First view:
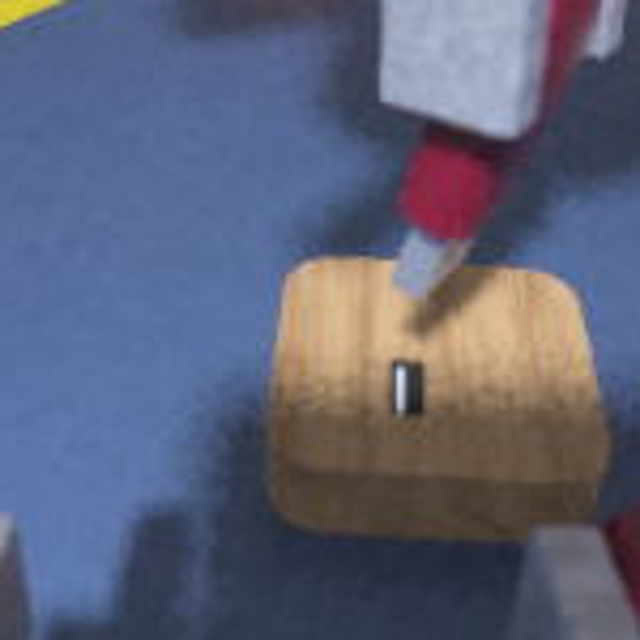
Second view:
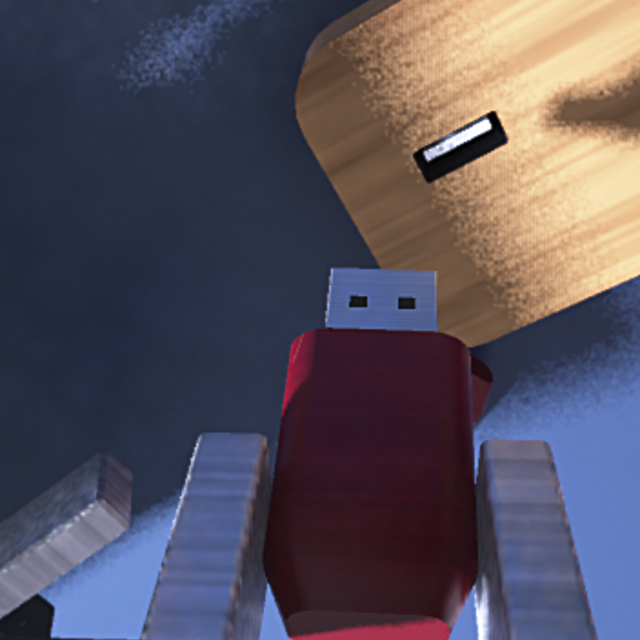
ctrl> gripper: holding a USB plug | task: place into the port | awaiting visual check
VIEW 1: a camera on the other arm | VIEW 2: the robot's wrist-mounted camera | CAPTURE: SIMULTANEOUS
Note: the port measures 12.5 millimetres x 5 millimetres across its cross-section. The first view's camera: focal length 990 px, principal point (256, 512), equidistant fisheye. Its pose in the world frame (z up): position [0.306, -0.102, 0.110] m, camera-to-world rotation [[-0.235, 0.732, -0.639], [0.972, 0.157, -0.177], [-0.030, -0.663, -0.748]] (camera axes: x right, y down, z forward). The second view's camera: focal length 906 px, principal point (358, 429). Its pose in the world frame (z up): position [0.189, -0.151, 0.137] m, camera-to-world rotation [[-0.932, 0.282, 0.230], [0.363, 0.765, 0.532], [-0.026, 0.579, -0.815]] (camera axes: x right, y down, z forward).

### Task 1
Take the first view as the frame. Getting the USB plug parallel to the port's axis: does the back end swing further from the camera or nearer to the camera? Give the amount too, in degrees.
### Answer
8 degrees further
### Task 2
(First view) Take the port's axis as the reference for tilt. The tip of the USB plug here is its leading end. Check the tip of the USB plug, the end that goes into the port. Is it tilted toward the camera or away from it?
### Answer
Away from it
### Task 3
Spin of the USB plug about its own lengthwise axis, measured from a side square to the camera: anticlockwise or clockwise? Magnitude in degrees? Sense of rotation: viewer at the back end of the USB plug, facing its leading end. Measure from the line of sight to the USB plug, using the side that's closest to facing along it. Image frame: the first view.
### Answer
14 degrees clockwise
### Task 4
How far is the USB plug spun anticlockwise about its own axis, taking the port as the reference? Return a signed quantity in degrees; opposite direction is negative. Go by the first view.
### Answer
-29
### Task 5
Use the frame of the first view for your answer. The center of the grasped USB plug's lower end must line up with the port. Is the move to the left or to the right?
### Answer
Left
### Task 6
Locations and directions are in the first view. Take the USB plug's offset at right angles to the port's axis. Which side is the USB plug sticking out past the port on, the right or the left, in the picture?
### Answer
right
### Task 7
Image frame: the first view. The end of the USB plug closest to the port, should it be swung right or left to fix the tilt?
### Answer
It should be swung right.
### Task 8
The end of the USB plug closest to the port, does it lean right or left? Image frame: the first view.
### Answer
It leans left.
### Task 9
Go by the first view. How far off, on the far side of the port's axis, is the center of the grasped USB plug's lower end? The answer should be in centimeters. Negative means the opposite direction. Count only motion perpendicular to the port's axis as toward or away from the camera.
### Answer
-1.19
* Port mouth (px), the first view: (407, 386)
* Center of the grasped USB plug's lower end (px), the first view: (428, 269)
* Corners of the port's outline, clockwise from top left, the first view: (390, 358), (423, 360), (425, 416), (390, 414)
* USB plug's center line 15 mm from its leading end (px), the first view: (468, 175)
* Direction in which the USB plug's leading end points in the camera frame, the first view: [-0.17, 0.52, 0.84]
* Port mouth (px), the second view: (460, 147)
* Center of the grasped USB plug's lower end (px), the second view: (383, 283)
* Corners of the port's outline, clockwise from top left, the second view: (411, 153), (494, 109), (510, 142), (427, 184)
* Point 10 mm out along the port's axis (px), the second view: (465, 173)
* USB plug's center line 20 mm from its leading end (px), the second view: (377, 416)
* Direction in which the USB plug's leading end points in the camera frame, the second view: [0.05, -0.77, 0.64]
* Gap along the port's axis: 2.94 cm
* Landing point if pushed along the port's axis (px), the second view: (384, 189)
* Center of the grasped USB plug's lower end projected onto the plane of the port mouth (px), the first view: (410, 442)
